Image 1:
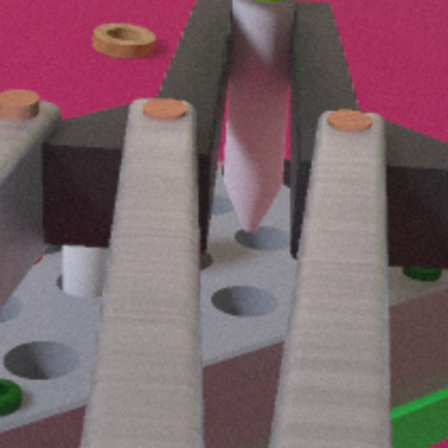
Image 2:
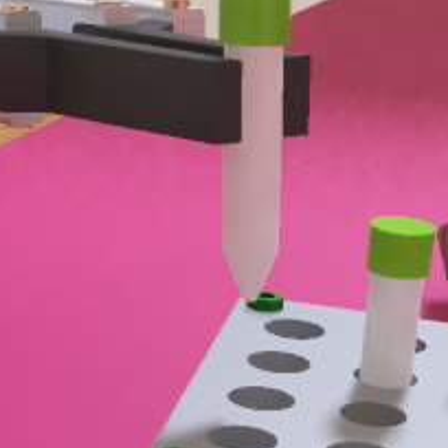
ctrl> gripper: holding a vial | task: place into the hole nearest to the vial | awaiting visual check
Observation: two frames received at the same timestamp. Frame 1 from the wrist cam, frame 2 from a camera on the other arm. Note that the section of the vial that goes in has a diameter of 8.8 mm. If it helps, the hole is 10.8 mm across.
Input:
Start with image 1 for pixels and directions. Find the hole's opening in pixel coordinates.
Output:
[244, 301]
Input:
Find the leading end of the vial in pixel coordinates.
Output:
[250, 228]
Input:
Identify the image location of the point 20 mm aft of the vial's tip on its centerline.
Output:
[257, 107]
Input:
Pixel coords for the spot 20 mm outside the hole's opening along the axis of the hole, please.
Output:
[252, 184]
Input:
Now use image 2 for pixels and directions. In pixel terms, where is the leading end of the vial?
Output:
[249, 299]
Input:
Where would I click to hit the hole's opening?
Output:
[261, 398]
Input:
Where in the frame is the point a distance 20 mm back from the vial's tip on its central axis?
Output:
[252, 167]
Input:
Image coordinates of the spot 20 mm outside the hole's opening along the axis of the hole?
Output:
[271, 273]
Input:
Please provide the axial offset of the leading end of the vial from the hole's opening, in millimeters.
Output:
15
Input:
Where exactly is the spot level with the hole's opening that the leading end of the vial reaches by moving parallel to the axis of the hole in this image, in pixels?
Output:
[242, 389]
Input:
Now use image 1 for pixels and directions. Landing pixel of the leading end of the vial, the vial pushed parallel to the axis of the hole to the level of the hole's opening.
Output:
[243, 314]
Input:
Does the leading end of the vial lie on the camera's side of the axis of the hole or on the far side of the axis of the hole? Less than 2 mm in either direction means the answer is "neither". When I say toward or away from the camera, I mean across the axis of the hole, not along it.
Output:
Camera's side
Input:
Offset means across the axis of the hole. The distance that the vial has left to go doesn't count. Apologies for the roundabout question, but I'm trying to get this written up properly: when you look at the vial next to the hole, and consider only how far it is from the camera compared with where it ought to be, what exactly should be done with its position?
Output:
Move it farther from the camera
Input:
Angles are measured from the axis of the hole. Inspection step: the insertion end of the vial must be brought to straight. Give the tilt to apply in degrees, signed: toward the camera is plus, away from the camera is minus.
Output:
6°
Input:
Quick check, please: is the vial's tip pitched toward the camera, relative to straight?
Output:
No
